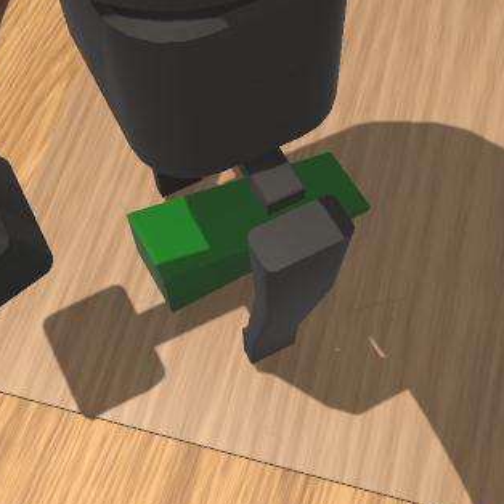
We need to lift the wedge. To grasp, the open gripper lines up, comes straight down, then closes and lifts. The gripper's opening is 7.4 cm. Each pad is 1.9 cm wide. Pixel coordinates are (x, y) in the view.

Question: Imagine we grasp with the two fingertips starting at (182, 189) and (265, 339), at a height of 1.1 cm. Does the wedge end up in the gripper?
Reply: Yes
